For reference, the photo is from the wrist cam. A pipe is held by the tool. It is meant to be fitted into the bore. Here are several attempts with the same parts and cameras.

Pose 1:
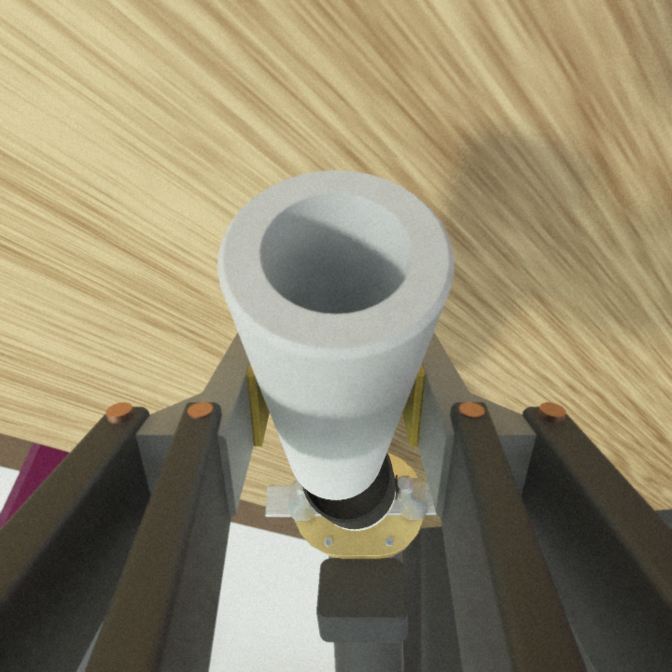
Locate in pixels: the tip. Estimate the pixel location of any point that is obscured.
(335, 450)
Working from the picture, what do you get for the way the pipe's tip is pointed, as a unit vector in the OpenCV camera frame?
[0.00, 0.48, 0.88]

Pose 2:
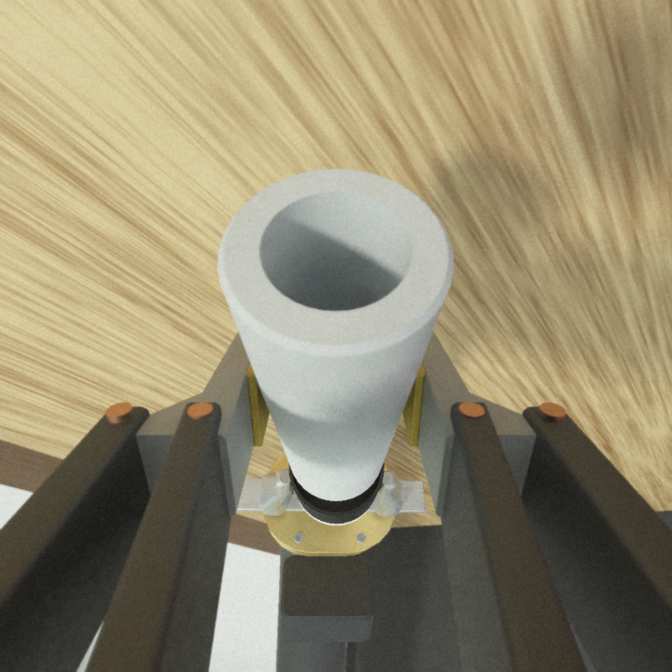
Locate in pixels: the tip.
(336, 451)
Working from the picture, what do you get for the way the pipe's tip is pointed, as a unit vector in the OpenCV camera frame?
[0.00, 0.48, 0.88]

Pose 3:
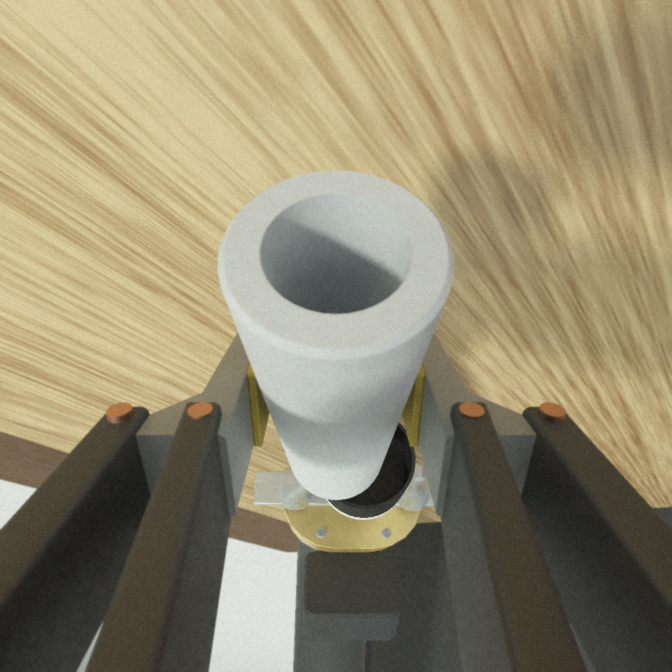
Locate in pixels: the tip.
(335, 450)
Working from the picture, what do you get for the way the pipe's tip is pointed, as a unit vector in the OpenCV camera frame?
[0.00, 0.48, 0.88]

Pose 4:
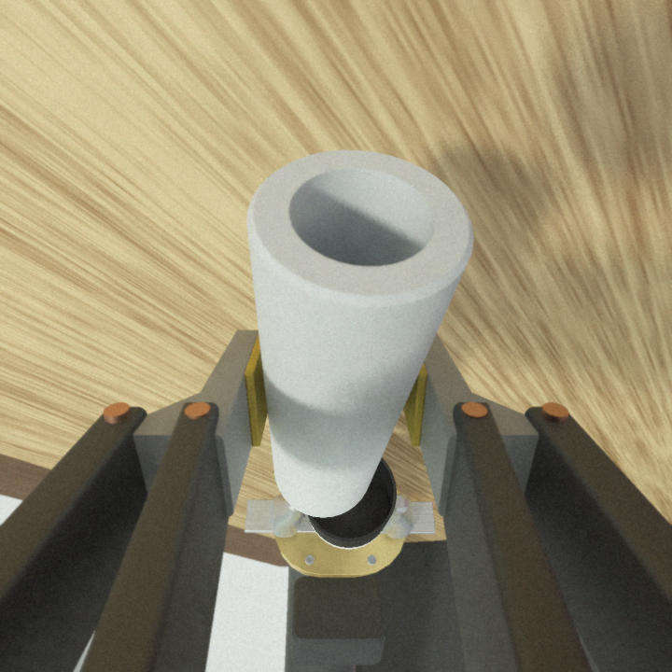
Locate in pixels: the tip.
(323, 466)
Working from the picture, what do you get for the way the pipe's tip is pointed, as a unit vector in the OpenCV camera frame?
[-0.07, 0.57, 0.82]

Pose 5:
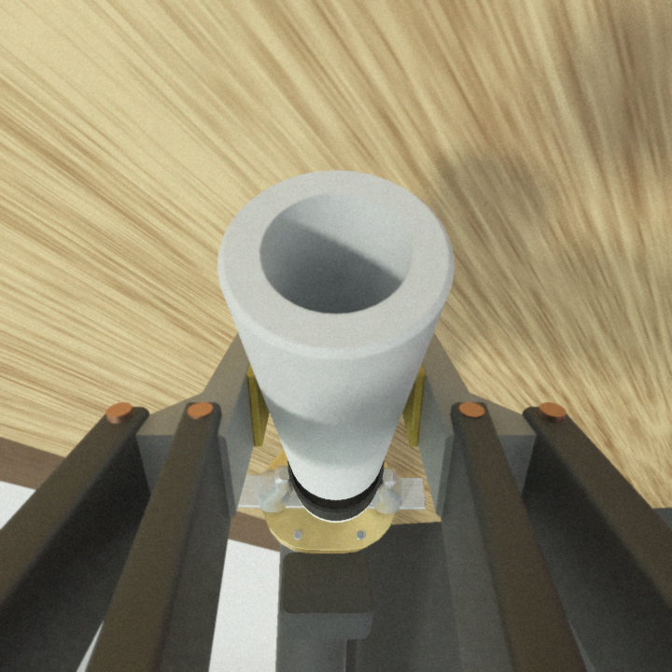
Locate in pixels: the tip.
(335, 450)
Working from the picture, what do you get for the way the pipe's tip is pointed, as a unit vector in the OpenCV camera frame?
[0.00, 0.48, 0.88]
